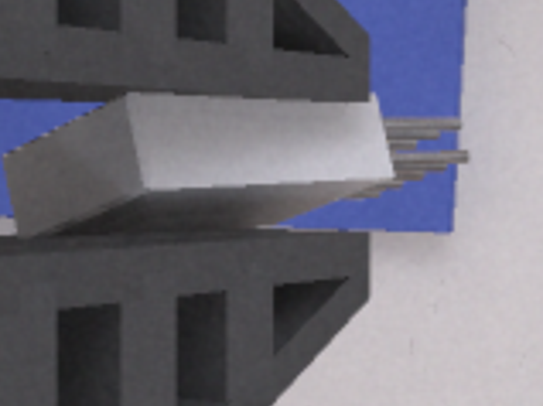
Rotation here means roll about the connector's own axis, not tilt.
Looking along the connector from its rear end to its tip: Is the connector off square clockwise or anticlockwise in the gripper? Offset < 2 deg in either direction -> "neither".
anticlockwise
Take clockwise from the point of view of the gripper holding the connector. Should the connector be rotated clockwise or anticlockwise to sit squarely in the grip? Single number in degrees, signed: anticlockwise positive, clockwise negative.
-16
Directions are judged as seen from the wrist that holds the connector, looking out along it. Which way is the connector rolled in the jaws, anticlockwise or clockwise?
anticlockwise
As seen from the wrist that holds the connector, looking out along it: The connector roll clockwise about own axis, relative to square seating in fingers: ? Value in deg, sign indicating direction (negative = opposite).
-16
